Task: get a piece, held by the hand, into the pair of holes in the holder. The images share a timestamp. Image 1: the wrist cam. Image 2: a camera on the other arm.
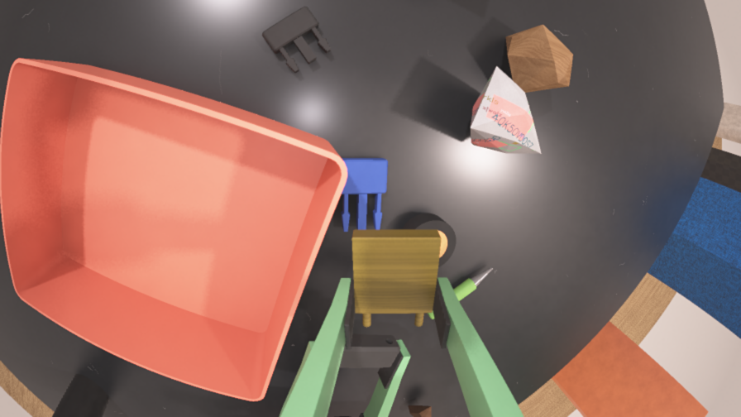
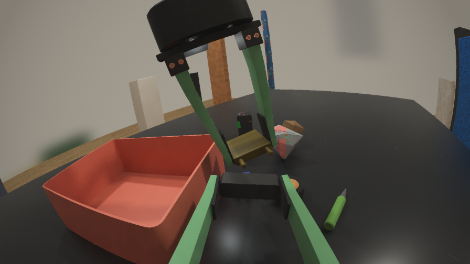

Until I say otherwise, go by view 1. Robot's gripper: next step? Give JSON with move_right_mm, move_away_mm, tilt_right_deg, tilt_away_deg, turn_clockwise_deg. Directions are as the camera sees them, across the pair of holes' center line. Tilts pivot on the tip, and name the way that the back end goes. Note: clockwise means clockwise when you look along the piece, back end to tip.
{"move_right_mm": -8.7, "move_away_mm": 3.2, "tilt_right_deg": 17, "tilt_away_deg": 11, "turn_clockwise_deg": -19}
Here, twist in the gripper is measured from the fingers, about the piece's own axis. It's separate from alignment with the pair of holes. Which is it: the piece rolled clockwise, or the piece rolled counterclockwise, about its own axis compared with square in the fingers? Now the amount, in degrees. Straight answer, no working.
0.0°
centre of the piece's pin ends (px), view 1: (392, 325)
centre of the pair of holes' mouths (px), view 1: (368, 341)
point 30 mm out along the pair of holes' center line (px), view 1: (385, 304)
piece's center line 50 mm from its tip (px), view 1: (396, 249)
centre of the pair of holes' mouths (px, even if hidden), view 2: (252, 178)
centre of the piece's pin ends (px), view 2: (258, 160)
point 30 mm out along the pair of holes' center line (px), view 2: (252, 162)
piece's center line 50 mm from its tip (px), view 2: (243, 141)
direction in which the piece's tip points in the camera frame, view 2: [0.24, 0.33, -0.91]
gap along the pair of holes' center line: 21 mm
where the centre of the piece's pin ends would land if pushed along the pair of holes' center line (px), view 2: (258, 171)
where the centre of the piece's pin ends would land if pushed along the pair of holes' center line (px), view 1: (379, 349)
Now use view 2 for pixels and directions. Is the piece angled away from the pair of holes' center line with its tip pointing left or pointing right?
right
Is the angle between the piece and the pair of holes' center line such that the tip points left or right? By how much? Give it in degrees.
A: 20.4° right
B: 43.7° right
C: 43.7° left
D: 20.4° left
A
